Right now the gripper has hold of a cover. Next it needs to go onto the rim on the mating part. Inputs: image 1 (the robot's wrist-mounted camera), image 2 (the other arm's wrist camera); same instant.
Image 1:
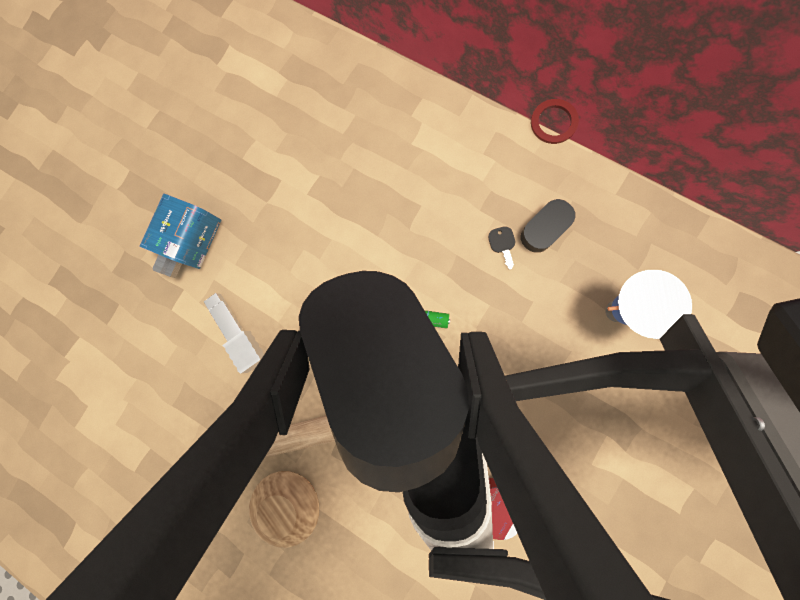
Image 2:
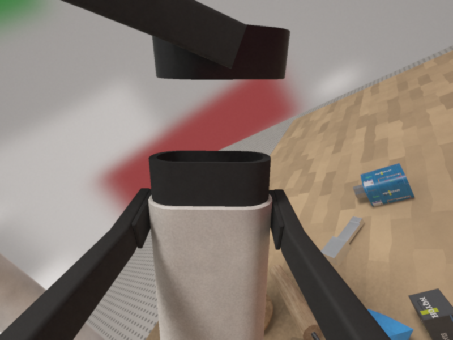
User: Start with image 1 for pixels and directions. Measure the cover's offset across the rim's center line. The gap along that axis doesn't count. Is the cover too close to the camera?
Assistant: No.
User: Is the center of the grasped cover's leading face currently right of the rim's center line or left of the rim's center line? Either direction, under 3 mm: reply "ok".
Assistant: Left
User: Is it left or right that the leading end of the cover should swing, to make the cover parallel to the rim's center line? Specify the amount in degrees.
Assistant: 9° right
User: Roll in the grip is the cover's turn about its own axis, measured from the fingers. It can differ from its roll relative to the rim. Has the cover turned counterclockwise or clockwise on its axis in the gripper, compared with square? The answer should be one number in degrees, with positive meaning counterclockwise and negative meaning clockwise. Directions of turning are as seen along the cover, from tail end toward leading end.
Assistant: 24
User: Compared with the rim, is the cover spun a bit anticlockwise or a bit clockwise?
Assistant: anticlockwise
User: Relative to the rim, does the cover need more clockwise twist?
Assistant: Yes.
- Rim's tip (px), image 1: (441, 444)
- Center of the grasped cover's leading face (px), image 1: (380, 386)
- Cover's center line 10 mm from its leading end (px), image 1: (378, 366)
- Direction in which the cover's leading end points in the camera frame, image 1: [0.01, 0.65, 0.76]
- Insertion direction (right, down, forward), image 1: [0.18, 0.63, 0.75]
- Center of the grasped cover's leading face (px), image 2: (223, 77)
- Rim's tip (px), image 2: (210, 155)
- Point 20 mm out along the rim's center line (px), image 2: (209, 101)
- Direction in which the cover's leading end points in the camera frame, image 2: [-0.02, 0.91, 0.42]
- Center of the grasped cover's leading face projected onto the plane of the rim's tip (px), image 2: (222, 150)
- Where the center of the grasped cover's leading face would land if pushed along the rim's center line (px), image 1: (401, 431)
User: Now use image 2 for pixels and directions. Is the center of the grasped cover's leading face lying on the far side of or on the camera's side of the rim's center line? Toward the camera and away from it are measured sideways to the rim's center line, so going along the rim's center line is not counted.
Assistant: Far side
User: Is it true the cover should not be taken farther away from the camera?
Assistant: Yes
